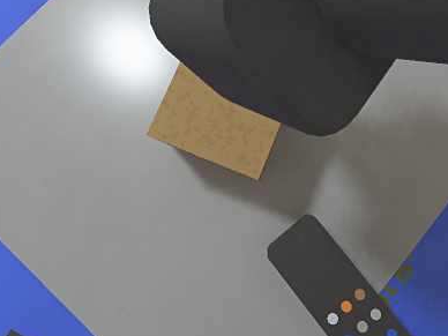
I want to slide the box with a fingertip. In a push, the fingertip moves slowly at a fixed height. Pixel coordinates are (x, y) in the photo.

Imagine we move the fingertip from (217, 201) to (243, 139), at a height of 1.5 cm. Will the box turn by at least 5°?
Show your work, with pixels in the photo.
In the photo, it goes mostly up.
The center of mass is at (226, 120). Projected to the push's height, it's at (229, 123).
The push's line passes right of the center of mass.
Pushing up, right of the center of mass, turns it counterclockwise.
Answer: Yes
